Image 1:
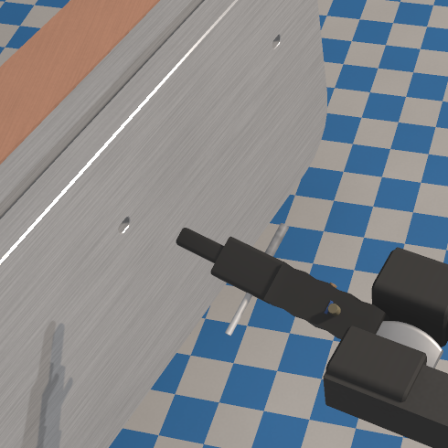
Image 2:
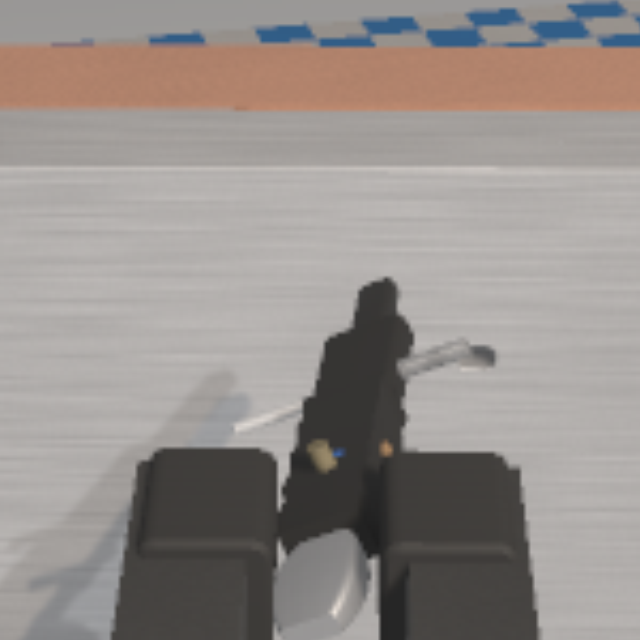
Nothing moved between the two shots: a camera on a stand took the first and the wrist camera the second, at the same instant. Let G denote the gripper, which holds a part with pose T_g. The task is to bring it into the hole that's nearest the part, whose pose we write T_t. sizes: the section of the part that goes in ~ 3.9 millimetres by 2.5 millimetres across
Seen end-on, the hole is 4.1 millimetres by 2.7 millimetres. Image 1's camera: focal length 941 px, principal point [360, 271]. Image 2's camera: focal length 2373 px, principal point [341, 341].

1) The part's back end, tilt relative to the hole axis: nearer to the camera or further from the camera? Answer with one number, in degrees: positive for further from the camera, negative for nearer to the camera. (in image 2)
+2

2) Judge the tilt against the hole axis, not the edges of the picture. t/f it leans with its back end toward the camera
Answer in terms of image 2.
false

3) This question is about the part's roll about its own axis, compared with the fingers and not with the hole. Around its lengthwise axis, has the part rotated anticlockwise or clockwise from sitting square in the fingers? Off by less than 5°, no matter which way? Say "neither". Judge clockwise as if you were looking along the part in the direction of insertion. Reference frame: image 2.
Anticlockwise

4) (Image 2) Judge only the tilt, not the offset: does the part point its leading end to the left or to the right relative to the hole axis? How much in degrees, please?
Right, 4°

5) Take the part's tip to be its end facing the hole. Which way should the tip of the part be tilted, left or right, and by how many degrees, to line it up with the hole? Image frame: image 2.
Left, 4 degrees

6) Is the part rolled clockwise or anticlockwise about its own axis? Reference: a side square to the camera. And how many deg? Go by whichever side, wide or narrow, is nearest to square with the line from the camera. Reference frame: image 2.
Can't tell exactly from this view: probably between 18° anticlockwise and 52° anticlockwise. I'd look again from closer, or from another side.

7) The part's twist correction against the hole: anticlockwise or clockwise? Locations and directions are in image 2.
The twist correction is clockwise.

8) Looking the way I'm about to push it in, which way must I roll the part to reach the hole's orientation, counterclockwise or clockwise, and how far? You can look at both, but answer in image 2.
Clockwise, 24°.

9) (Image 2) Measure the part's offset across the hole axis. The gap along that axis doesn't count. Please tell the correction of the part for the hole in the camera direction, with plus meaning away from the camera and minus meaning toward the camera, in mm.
+22.0 mm

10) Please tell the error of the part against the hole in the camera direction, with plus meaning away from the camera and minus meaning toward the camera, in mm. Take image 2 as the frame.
-22.0 mm
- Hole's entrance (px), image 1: [124, 225]
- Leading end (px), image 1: [181, 236]
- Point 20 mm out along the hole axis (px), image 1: [195, 253]
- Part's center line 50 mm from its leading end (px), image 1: [398, 342]
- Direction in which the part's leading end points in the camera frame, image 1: [-0.86, -0.41, 0.31]
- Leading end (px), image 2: [379, 290]
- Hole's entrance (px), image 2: [476, 358]
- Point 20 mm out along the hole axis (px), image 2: [479, 443]
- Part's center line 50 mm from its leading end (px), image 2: [322, 573]
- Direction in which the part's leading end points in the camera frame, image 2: [0.11, -0.48, 0.87]
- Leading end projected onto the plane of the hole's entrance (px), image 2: [385, 181]
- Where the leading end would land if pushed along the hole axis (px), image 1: [69, 193]

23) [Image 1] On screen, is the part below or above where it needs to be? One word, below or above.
above
